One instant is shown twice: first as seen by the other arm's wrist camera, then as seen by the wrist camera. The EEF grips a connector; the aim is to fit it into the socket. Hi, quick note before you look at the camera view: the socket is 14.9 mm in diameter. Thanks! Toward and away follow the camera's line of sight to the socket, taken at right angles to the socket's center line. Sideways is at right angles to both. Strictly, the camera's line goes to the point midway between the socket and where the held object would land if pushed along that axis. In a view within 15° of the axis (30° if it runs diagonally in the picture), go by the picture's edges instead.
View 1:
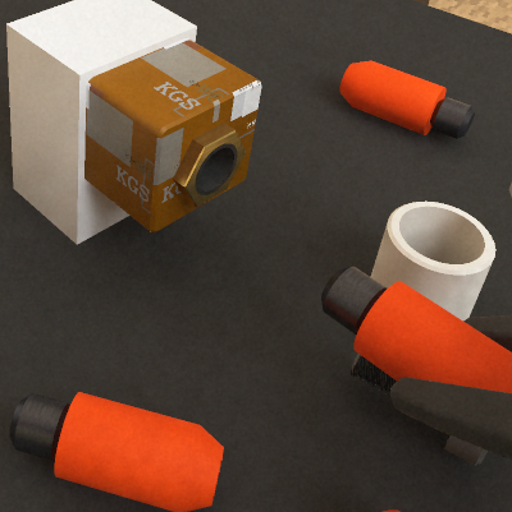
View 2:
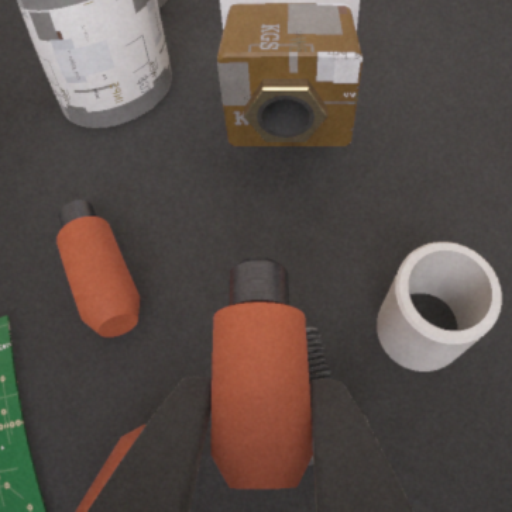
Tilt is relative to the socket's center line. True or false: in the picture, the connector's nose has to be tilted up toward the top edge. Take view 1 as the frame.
True
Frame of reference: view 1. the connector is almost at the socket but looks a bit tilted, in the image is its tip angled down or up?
its tip is angled down.
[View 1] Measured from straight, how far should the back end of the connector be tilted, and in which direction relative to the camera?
2°, toward the camera
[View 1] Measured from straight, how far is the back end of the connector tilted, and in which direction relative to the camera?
2°, away from the camera
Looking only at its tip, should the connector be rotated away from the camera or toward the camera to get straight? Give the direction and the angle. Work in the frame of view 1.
Away from the camera, 2°
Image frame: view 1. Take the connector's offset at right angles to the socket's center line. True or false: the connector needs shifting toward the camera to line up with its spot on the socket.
False
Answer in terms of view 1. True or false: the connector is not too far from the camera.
True
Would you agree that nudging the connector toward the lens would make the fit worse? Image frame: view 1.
Yes
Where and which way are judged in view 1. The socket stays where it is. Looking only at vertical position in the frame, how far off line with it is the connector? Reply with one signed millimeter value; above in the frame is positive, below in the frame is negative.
-7.4 mm
